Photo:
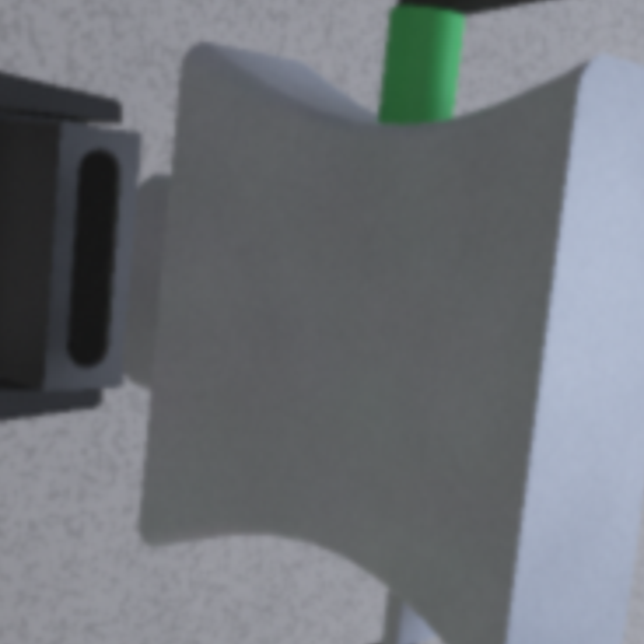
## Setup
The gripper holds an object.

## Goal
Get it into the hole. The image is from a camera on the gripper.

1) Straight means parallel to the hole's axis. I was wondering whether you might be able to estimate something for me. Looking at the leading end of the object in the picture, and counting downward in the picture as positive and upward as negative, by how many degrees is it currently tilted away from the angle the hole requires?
-2.5°
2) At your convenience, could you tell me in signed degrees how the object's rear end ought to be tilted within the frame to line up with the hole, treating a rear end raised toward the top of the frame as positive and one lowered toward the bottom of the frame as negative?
+2.5°
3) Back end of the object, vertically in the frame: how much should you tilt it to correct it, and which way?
2.5°, up
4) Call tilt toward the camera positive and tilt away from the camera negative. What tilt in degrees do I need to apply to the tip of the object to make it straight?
-3.6°
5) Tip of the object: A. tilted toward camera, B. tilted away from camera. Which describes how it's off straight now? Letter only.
A
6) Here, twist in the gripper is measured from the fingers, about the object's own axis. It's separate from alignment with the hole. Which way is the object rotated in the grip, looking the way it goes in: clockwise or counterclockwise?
counterclockwise
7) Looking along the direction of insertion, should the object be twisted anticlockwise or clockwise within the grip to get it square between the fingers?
clockwise
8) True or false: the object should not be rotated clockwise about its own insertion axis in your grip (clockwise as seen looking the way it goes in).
False
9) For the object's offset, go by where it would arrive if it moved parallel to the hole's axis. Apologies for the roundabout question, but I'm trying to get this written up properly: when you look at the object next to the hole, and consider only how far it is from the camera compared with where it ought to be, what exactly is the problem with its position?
It's too far from the camera
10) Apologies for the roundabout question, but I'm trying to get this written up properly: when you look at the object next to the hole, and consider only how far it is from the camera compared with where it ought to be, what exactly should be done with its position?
Move it closer to the camera
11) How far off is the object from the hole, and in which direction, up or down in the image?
1.4 mm down
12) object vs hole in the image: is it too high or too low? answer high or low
low
